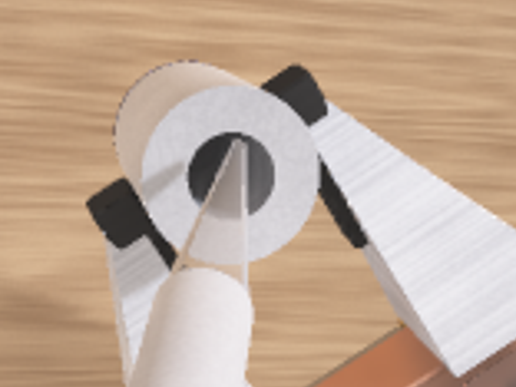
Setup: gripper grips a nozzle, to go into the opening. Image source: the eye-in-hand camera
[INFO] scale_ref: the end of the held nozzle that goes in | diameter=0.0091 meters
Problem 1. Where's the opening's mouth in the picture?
[231, 176]
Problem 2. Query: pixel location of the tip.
[238, 146]
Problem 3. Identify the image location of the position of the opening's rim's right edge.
[275, 175]
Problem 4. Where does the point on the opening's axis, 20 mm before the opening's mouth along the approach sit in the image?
[260, 203]
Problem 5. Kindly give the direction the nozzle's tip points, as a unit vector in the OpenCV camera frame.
[0.10, -0.48, 0.87]
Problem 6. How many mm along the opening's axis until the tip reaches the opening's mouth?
Hard to tell when looking along the axis: roughly 2 to 20 mm. A side view would help.
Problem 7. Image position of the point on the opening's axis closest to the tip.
[241, 186]
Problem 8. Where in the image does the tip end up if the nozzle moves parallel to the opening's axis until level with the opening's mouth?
[228, 138]
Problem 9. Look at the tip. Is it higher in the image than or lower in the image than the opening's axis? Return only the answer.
Higher
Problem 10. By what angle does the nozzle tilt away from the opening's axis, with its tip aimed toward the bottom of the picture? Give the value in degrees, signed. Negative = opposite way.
-15
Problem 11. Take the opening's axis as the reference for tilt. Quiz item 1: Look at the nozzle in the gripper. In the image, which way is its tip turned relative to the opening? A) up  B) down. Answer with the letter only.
A
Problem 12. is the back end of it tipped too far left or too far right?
left
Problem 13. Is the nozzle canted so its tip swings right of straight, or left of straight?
Right
